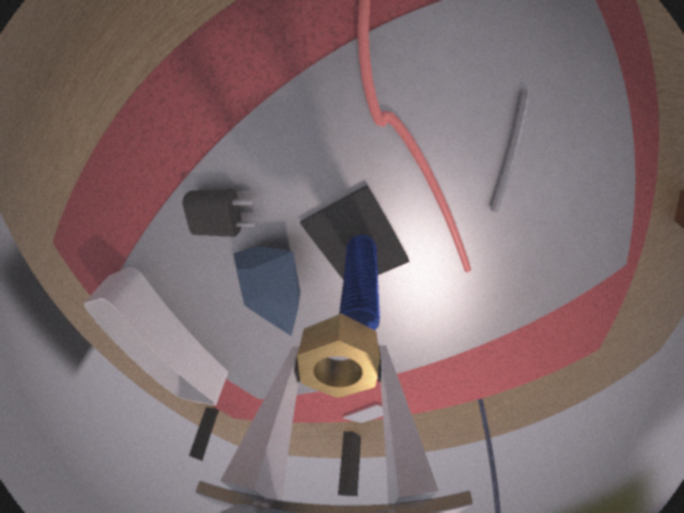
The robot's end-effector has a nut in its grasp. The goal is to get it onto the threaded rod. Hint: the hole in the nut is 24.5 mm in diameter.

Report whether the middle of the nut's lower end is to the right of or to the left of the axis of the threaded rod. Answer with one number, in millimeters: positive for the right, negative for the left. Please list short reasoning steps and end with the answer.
Leading end at x=339, y=345, threaded rod at x=359, y=323
Gap along the axis ≈ 10.1 mm
Pushed straight on, it lands at x=341, y=331
Its miss has a component of 17.2 px to the left
Scale that way ≈ 1.77 px/mm
Offset = 17.2 / 1.77 = 9.7 mm
Final answer: -9.7
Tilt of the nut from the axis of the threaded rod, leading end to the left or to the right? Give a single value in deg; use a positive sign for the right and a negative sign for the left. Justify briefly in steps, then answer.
Leading end at x=339, y=345
20 mm back along its center line: x=338, y=372
If it were straight, that would be at x=336, y=376
The difference has a component of 1.6 px to the right
At about 2.02 px/mm, that's 1.6 / 2.02 = 0.8 mm
Its back end leans asin(0.8 / 20) = 2° that way, so its leading end points to the left
Final answer: -2
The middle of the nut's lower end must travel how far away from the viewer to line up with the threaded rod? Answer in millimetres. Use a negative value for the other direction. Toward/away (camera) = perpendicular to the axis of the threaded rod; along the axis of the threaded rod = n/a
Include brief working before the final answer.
Leading end at x=339, y=345, threaded rod at x=359, y=323
Gap along the axis ≈ 10.1 mm
Pushed straight on, it lands at x=341, y=331
Its miss has a component of 8.8 px away from the viewer
Scale that way ≈ 1.1 px/mm
Offset = 8.8 / 1.1 = 8.0 mm
Final answer: -8.0
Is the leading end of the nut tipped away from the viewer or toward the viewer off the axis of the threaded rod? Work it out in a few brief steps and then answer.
Leading end at x=339, y=345
20 mm back along its center line: x=338, y=372
If it were straight, that would be at x=336, y=376
The difference has a component of 3.7 px toward the viewer
At about 0.93 px/mm, that's 3.7 / 0.93 = 4.0 mm
Its back end leans asin(4.0 / 20) = 12° that way, so its leading end points away from the viewer
Final answer: away
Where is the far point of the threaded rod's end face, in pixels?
x=357, y=335
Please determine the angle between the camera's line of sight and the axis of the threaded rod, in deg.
50°
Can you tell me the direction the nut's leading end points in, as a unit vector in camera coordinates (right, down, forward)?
[0.03, -0.40, 0.92]
